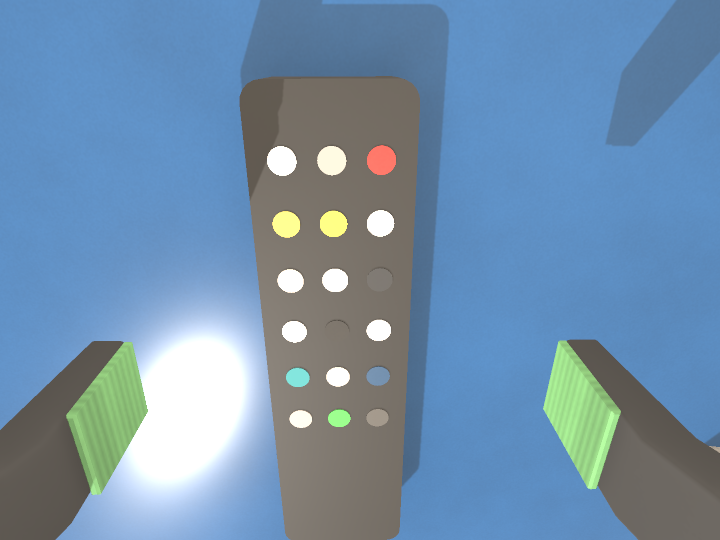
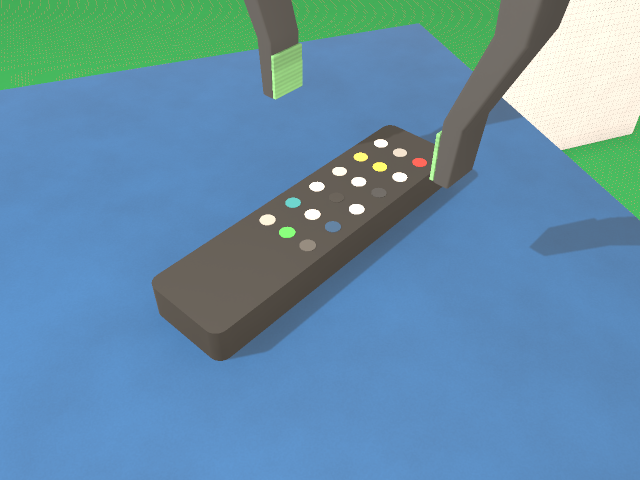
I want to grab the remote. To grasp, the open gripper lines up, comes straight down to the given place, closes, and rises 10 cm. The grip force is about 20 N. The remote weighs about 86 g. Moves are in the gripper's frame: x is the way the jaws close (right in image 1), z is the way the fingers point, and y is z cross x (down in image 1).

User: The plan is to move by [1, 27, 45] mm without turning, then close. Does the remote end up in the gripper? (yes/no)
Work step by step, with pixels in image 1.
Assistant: Open fingertips: [216, 358] and [480, 357]
Their height above the table: 6 mm
Way in: clear.
The fingers overlap it by 11 mm from their tips.
Width at the pads: 41 mm
Once gripped, the pads press on it head-on.
Weight: about 86 g
Center of mass: [338, 349], 5 mm horizontally from the middle of where it's gripped
The pads can hold that.
Answer: yes

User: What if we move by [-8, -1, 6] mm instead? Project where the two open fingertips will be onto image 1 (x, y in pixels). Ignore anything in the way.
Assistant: [114, 355] and [503, 353]

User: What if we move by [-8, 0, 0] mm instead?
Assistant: [101, 377] and [511, 375]
